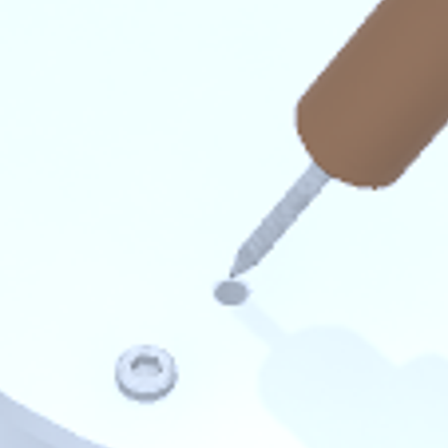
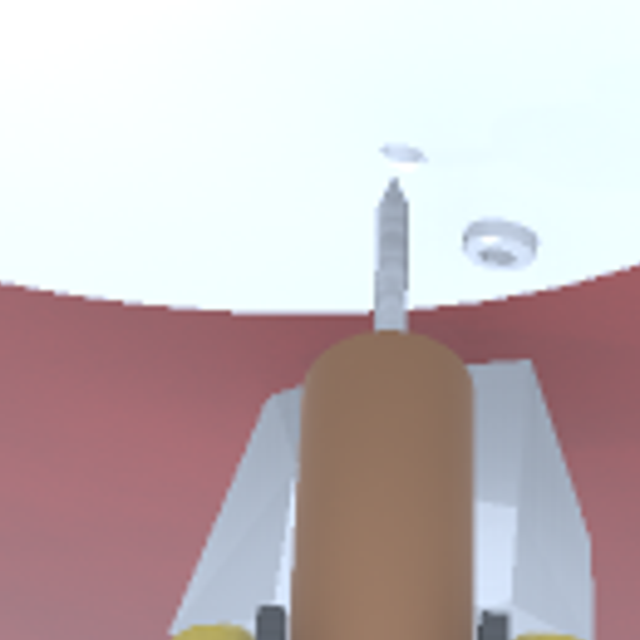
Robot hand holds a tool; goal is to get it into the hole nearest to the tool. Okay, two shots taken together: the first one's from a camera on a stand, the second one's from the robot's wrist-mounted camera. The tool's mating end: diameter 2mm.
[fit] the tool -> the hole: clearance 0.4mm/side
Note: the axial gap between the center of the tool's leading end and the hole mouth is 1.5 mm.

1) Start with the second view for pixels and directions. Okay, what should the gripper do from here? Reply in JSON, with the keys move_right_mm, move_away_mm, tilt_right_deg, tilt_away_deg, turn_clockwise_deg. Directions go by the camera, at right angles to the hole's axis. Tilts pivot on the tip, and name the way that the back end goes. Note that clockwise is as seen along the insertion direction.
{"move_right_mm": 0.2, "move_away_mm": 0.0, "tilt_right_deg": -6, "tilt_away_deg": 27, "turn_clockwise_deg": 0}
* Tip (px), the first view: (230, 277)
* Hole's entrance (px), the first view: (231, 290)
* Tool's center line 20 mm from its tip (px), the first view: (350, 137)
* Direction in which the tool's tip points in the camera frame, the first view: [-0.44, 0.57, 0.70]
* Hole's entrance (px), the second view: (401, 157)
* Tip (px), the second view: (394, 179)
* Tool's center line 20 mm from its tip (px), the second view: (387, 396)
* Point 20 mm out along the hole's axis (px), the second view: (344, 453)
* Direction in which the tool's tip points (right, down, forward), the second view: [0.08, -0.80, 0.59]
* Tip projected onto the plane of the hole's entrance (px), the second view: (398, 156)
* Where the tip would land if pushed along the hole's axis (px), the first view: (230, 288)
